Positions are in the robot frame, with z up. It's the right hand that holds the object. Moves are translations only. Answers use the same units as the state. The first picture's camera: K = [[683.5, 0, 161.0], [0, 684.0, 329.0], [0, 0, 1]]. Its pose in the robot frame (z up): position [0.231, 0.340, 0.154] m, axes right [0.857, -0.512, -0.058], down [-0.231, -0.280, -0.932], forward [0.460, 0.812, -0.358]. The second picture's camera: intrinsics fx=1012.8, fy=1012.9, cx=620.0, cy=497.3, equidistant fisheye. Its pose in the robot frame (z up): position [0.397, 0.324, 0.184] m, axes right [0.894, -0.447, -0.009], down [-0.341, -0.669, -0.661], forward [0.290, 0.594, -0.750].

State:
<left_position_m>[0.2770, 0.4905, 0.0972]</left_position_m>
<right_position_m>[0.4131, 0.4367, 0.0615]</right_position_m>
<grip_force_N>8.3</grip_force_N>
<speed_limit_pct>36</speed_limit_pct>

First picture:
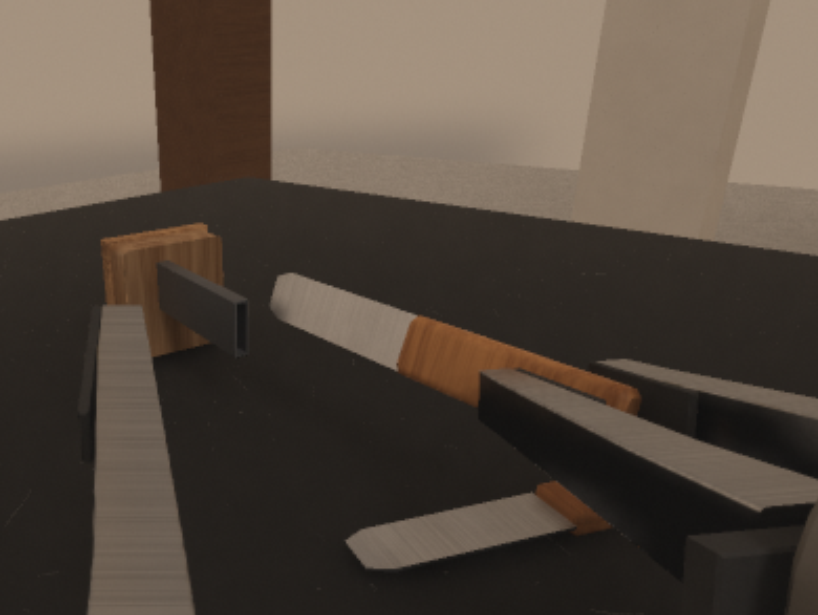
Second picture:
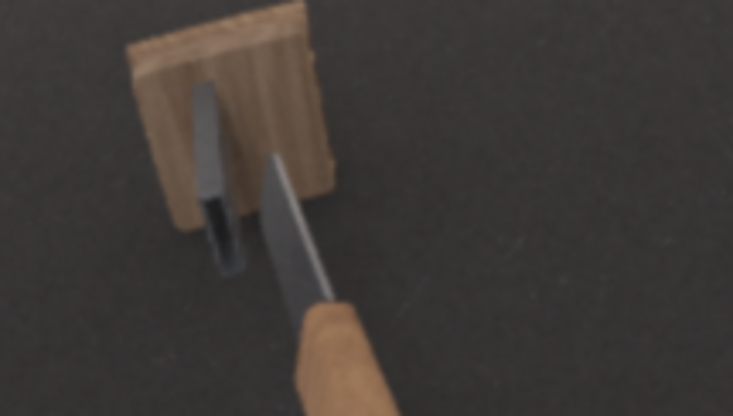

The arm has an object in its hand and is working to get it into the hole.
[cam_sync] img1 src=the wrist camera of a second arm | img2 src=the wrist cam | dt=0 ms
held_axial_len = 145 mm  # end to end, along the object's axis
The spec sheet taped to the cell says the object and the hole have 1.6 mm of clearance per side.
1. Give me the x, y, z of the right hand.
[0.4131, 0.4367, 0.0615]

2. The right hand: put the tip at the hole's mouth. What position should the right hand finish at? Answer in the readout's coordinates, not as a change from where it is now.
[0.3986, 0.4409, 0.0464]
